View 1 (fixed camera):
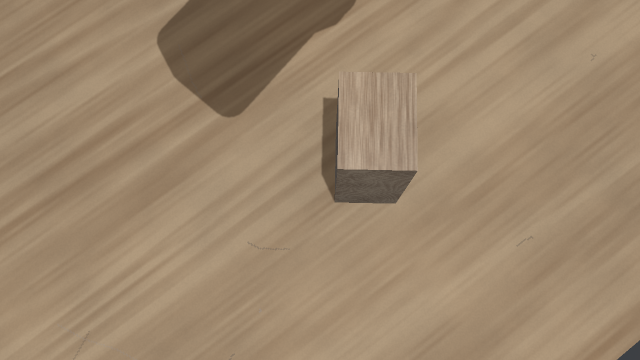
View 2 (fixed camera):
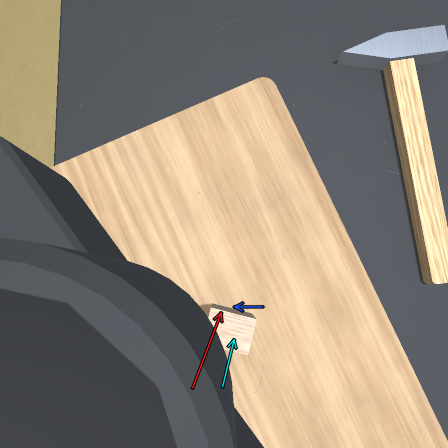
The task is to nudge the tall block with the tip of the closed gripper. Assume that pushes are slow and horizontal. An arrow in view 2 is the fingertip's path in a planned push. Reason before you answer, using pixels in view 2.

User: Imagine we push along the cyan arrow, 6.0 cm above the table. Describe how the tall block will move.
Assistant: Center of mass: (228, 327)
Path: (222, 387) to (234, 339)
The push is 6.0 cm up, and the edge of the base is 1.4 cm past the center of mass.
Tipping takes table friction over about 0.2, and most tables have more.
Answer: It starts to tip over.
